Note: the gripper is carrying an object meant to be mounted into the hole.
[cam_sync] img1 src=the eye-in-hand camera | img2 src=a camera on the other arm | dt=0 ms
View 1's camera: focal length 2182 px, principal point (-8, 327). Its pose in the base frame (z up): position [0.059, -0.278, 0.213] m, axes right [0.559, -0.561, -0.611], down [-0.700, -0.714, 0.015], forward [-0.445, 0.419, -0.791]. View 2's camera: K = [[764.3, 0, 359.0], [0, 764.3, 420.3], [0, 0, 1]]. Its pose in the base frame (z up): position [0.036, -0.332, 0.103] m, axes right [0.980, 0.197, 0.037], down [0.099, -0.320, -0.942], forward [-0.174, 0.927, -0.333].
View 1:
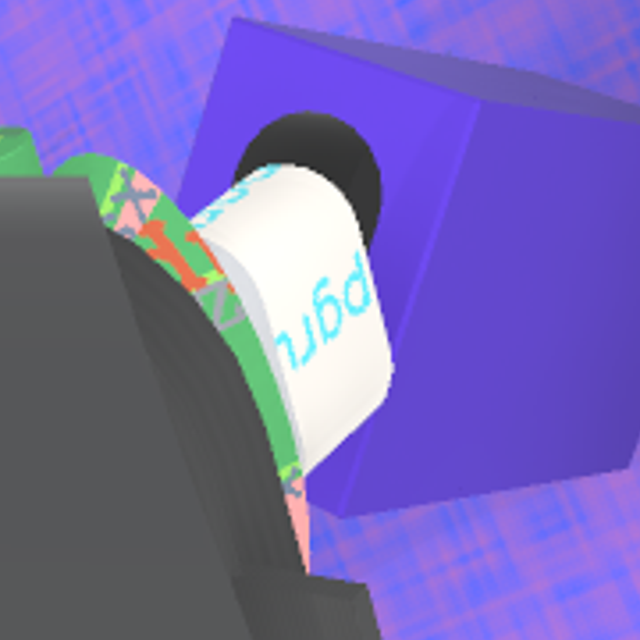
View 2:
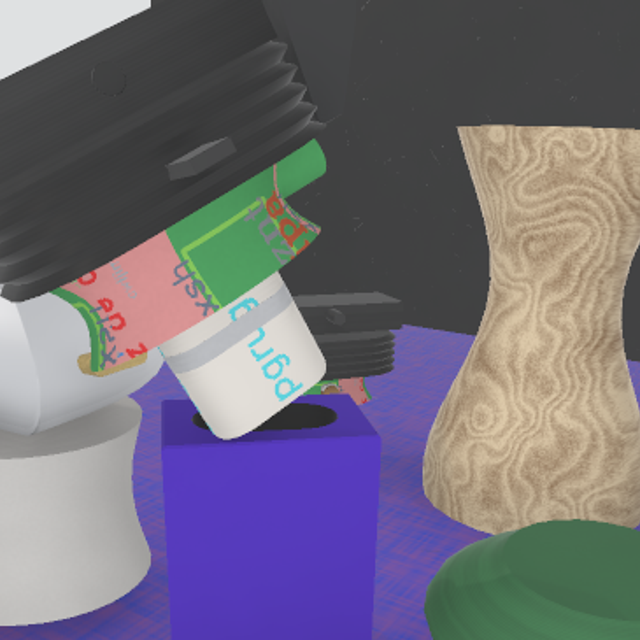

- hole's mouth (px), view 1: (283, 263)
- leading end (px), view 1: (320, 287)
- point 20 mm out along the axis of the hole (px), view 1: (145, 261)
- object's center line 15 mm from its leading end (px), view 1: (207, 382)
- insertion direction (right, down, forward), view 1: [0.61, -0.02, 0.79]
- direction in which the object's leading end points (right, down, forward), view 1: [0.64, -0.47, 0.61]
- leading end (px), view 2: (272, 400)
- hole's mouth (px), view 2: (265, 416)
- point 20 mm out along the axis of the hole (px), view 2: (265, 300)
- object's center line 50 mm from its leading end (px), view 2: (93, 96)
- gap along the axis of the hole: 5.0 mm
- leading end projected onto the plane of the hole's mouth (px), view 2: (272, 429)
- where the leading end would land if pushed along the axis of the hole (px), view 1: (351, 287)
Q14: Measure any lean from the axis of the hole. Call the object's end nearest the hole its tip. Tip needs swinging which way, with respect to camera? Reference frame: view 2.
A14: Toward the camera.
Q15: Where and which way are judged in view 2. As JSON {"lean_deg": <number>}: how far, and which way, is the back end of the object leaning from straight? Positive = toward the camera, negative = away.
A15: {"lean_deg": 6}
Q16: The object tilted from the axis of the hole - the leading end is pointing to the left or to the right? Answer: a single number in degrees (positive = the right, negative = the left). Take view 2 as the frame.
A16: 28
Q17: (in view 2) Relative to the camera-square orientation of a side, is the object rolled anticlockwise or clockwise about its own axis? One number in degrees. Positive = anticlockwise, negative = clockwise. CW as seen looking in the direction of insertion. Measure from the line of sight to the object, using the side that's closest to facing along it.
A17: 15
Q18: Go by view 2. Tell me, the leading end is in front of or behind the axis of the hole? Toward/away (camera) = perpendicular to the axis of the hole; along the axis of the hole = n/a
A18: in front
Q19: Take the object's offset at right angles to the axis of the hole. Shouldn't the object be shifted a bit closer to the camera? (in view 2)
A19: No
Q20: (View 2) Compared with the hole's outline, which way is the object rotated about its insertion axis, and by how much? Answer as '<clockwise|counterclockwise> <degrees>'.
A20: counterclockwise 19
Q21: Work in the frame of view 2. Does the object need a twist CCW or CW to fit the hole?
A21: It needs a 19° twist CW.
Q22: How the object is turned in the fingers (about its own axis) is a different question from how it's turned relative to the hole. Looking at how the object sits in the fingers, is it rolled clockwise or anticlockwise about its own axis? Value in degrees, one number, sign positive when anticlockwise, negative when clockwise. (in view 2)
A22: 22
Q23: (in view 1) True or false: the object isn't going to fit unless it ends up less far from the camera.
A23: False
